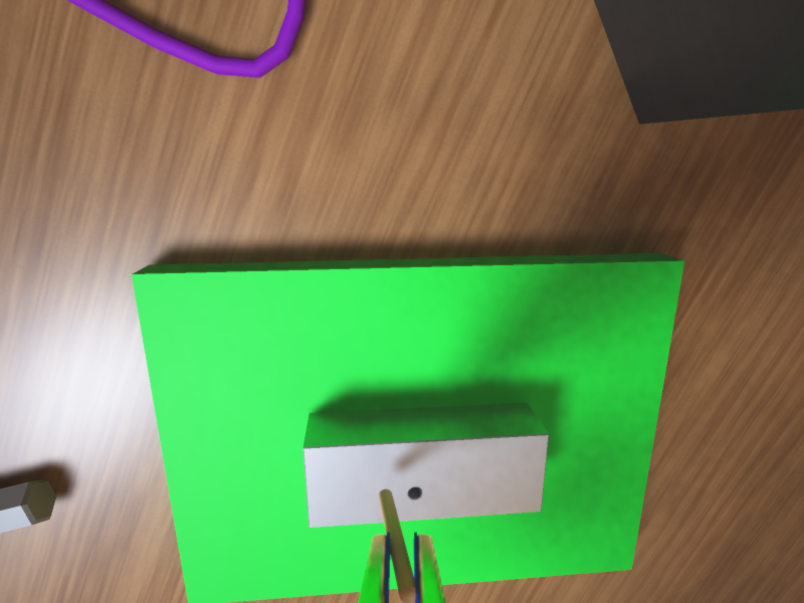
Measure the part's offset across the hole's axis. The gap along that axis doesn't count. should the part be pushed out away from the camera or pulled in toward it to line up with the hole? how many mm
pushed out away from the camera, 7.8 mm

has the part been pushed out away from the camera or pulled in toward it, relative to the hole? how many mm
pulled in toward the camera, 7.8 mm

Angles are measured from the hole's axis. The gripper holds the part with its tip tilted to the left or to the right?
The tip is tilted to the left.

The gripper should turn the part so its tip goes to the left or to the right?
So the tip goes to the right.

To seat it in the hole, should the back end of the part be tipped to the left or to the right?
left

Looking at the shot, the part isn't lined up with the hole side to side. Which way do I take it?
Right

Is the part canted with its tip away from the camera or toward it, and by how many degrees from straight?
Tip away from the camera, 6°
